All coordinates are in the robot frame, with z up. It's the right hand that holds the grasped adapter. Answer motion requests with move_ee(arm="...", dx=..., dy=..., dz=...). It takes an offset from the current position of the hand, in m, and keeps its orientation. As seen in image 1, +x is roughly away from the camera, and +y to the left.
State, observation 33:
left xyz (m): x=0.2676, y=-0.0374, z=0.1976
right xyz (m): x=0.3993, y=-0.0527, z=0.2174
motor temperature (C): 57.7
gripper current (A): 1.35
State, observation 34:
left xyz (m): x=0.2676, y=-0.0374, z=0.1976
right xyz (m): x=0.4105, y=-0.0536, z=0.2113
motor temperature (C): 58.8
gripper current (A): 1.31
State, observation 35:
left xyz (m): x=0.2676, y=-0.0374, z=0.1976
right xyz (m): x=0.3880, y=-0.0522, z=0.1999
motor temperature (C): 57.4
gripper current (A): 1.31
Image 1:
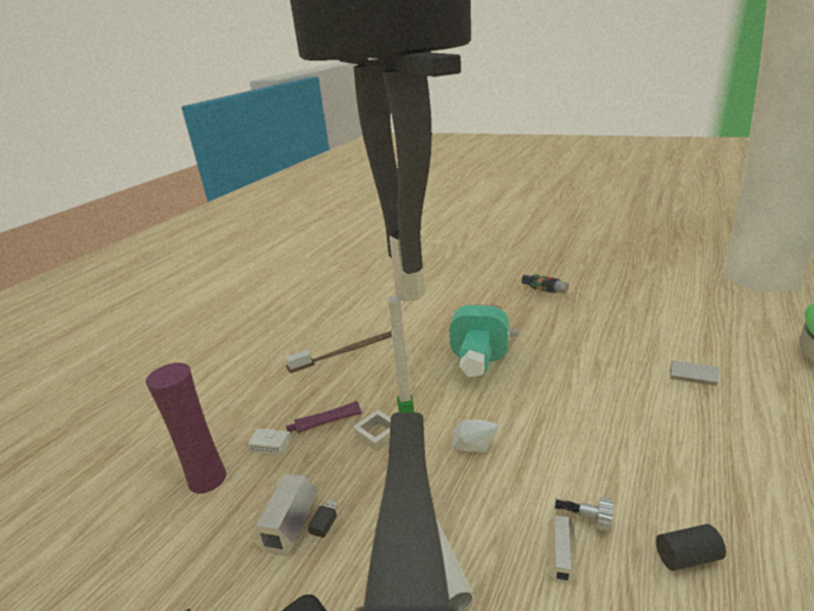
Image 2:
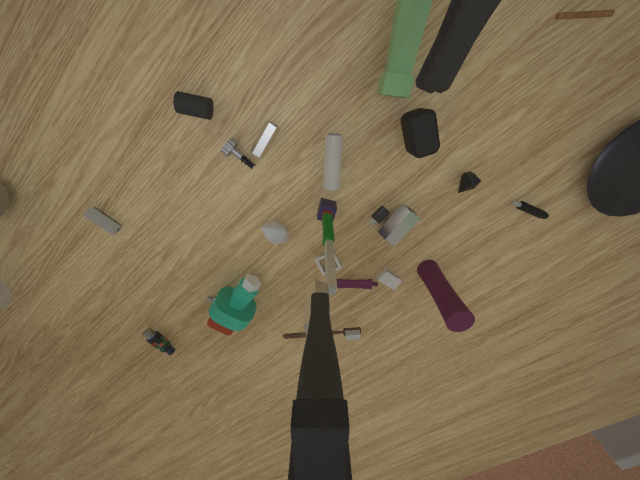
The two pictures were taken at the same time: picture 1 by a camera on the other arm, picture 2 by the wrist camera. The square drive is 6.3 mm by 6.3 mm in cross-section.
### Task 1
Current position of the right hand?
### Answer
x=0.3880, y=-0.0522, z=0.1999
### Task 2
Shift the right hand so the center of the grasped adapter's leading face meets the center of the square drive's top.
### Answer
move_ee(arm="right", dx=-0.0005, dy=0.0090, dz=-0.0001)
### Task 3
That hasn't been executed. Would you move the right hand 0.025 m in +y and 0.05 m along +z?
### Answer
move_ee(arm="right", dx=0.0000, dy=0.0250, dz=0.0500)
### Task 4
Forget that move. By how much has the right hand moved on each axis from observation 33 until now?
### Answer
x=-0.0113, y=0.0005, z=-0.0175
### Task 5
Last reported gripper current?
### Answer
1.31 A
